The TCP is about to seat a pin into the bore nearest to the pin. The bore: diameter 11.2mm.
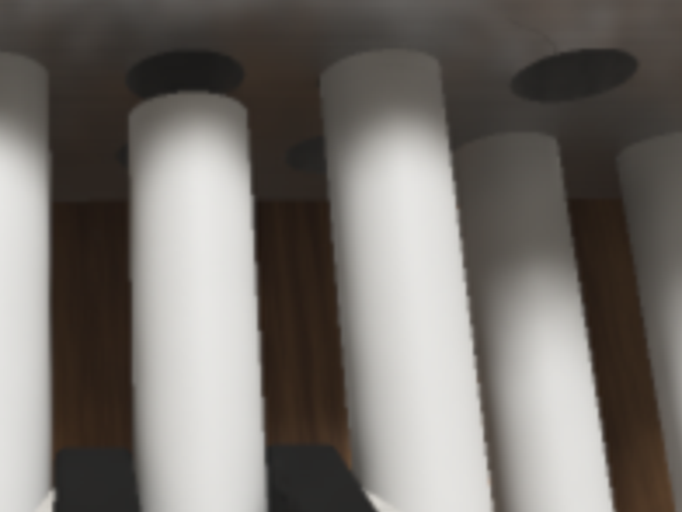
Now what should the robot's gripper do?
It's lined up and straight, so push it straight in.

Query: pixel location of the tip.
[187, 118]

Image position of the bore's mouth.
[184, 78]

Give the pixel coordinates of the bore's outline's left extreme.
[125, 81]

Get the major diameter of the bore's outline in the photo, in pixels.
119 px

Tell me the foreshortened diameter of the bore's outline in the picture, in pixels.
54 px

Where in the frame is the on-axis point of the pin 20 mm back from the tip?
[194, 326]

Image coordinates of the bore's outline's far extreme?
[185, 103]

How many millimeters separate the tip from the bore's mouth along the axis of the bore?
4 mm

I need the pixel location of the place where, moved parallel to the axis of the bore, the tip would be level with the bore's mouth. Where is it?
[185, 77]

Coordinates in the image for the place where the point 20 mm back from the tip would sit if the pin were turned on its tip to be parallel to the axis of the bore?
[196, 326]

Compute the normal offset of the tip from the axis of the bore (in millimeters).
0 mm
